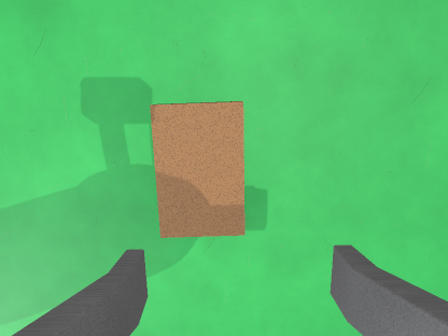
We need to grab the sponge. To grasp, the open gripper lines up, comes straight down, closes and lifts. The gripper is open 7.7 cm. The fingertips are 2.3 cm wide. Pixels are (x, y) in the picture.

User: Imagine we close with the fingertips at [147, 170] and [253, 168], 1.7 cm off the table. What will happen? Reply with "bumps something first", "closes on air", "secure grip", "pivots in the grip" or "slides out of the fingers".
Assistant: secure grip
